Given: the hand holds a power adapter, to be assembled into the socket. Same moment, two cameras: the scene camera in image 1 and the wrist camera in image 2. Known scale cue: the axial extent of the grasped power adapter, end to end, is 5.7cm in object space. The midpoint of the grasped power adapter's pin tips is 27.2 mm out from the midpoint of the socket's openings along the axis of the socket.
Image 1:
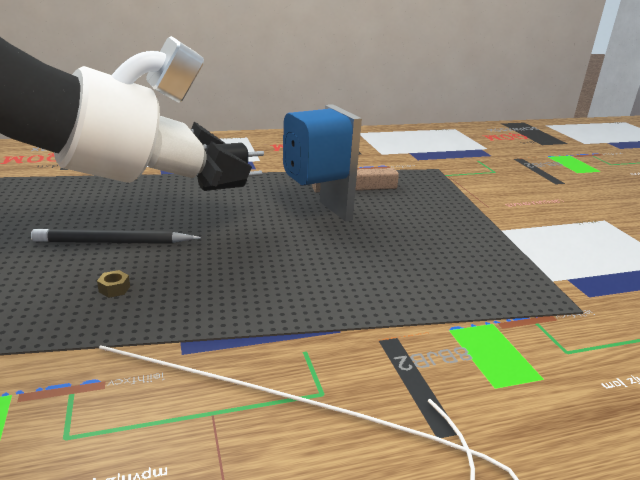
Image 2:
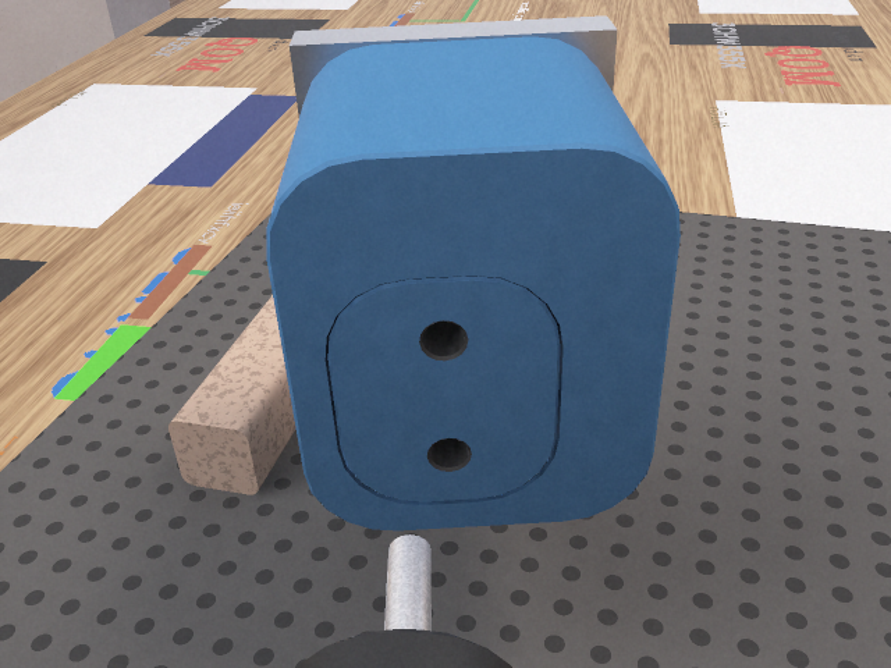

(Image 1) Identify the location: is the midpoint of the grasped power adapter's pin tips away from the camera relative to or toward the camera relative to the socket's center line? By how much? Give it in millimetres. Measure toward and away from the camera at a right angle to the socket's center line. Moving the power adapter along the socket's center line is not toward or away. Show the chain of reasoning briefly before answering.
Image 1: leading end at [262, 163], socket at [292, 153]
Image 2: leading end at [408, 610], socket at [446, 400]
Let g be the gap along the axis, d the offset away from image 1's camera, and s the offset downward in image 1
s ≈ 4.6 mm
In image 1 it looks 27.9 mm out along the axis: 0.9 g + 0.44 d = 27.9
In image 2 it looks -5.6 mm across the axis (right is positive): -0.93 d + 0.36 s = -5.6
Solving: g = 27.2 mm, d = 7.8 mm
=> Away, 7.8 mm
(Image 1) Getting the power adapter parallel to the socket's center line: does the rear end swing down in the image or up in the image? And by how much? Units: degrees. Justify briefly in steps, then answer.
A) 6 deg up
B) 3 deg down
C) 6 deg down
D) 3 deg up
Leading end at [262, 163]
10 mm back along its center line: [252, 164]
If it were straight, that would be at [252, 164]
The difference has a component of 0.6 px up in the image
At about 1.15 px/mm, that's 0.6 / 1.15 = 0.5 mm
Its rear end leans asin(0.5 / 10) = 3° that way, so its leading end points down in the image
=> B
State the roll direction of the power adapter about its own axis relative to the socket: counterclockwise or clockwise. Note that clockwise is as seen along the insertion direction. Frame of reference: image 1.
Clockwise
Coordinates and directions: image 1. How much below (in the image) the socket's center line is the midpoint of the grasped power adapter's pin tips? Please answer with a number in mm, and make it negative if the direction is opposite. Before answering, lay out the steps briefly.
Leading end at [262, 163], socket at [292, 153]
Gap along the axis ≈ 27.2 mm
Pushed straight in, it lands at [289, 159]
Its miss has a component of 5.2 px down in the image
Scale that way ≈ 1.12 px/mm
Offset = 5.2 / 1.12 = 4.6 mm
=> 4.6
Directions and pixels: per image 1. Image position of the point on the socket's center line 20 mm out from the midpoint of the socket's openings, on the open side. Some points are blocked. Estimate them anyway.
[272, 156]
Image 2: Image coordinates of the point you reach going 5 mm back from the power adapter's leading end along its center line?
[407, 648]
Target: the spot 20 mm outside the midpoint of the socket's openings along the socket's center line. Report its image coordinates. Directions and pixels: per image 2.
[453, 511]
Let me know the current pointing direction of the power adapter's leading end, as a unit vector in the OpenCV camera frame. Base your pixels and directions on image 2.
[-0.02, -0.51, 0.86]
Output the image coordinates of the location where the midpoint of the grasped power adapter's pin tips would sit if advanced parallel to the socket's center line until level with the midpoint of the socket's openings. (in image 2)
[407, 444]
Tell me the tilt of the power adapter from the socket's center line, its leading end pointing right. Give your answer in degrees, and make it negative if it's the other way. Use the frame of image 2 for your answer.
1
